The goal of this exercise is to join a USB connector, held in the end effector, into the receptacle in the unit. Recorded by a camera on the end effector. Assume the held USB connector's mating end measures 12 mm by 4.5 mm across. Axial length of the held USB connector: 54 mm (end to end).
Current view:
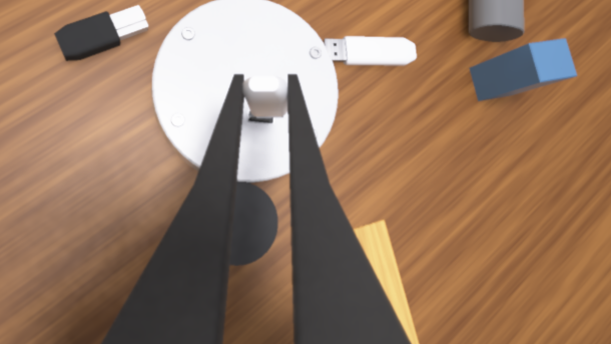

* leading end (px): [270, 113]
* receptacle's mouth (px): [261, 117]
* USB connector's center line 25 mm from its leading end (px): [267, 101]
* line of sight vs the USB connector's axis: 11°
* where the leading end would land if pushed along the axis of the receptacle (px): [258, 121]

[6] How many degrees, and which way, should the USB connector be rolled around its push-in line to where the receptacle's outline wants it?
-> 4° clockwise.

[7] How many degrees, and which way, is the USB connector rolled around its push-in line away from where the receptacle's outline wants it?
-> 4° counterclockwise.

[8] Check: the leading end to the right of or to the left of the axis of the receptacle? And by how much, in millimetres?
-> 1.2 mm left

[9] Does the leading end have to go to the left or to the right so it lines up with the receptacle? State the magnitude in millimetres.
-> 1.2 mm right

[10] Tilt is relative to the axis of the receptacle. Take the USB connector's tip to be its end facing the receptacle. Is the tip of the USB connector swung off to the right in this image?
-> Yes.

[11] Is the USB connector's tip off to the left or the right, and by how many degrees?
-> The right, 16°

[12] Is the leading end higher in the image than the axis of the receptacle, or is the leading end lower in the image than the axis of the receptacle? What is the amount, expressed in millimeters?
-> 2.0 mm lower

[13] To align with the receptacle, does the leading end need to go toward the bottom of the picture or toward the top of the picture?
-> up

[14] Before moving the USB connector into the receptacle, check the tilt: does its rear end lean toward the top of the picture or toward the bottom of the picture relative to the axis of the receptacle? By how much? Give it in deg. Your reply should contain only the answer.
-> 1° up
